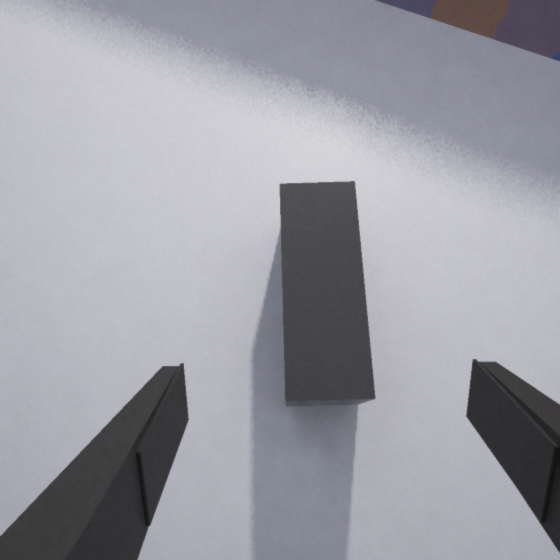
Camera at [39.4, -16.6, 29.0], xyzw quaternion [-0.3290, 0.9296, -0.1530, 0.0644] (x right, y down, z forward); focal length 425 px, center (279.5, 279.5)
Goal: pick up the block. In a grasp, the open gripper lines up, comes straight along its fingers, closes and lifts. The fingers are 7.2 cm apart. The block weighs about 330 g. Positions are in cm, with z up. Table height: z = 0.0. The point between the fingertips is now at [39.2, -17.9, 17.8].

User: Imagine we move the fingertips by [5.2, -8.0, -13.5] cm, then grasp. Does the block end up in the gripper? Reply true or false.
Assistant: true

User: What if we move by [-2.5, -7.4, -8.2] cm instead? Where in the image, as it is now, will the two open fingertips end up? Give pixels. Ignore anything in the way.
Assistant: [373, 312] and [528, 310]

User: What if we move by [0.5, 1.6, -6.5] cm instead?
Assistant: [186, 427] and [369, 425]

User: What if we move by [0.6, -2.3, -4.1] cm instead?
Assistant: [243, 338] and [442, 335]

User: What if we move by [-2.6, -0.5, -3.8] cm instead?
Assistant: [279, 439] and [499, 436]

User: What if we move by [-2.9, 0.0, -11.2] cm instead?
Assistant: [280, 447] and [428, 445]

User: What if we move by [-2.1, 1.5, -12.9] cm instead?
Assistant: [252, 460] and [390, 458]

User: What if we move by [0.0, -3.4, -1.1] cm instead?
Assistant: [271, 304] and [513, 300]
